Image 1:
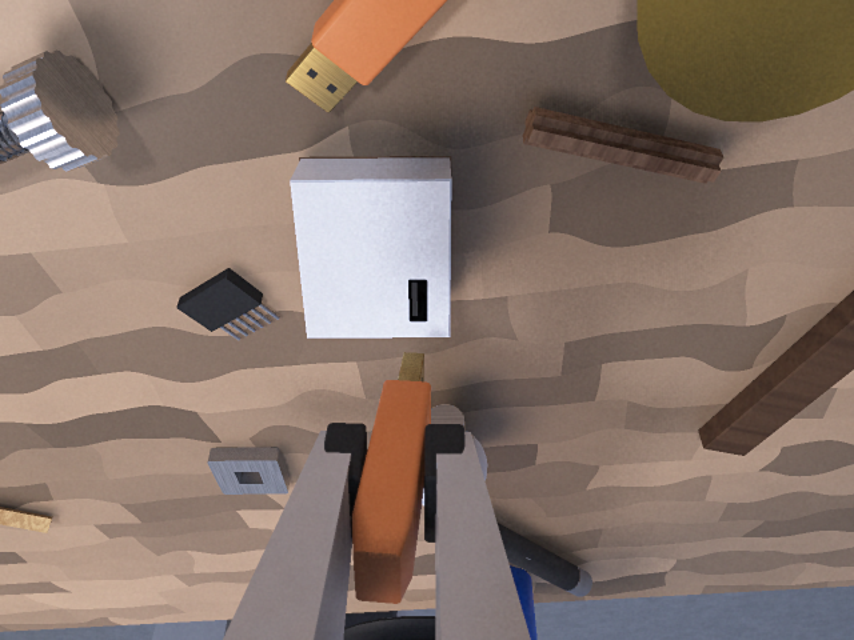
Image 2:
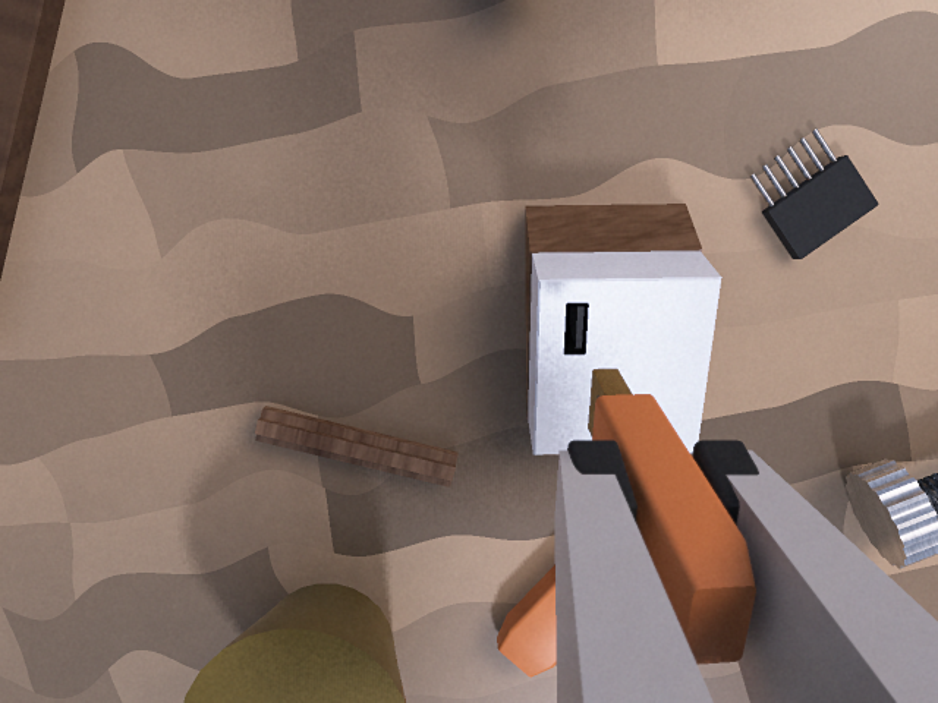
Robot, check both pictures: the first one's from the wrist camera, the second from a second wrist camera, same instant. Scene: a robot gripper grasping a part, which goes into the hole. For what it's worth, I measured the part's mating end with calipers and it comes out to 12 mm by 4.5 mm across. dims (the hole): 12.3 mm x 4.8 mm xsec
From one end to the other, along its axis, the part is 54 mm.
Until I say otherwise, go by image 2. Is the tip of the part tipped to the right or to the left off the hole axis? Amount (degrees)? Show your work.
Tip at [602, 398]
50 mm back along its center line: [706, 603]
If it were straight, that would be at [669, 610]
The difference has a component of 38.1 px to the right
At about 8.64 px/mm, that's 38.1 / 8.64 = 4.4 mm
Its tail end leans asin(4.4 / 50) = 5° that way, so its tip points to the left
Answer: 5° left
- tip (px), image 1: [414, 375]
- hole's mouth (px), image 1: [418, 300]
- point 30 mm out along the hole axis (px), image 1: [416, 366]
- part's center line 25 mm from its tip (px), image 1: [400, 452]
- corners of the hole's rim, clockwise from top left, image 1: [408, 279], [427, 279], [427, 321], [409, 321]
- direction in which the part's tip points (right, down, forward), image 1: [0.09, -0.51, 0.85]
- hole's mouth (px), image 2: [576, 329]
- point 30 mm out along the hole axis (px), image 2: [597, 400]
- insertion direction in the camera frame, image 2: [-0.01, -0.45, 0.89]
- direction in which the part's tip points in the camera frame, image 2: [-0.09, -0.43, 0.90]
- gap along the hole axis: 31.5 mm
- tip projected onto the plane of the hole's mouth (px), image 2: [578, 323]
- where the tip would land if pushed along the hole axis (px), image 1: [416, 305]
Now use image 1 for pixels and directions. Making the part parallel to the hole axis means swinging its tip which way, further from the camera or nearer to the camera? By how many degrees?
1° further
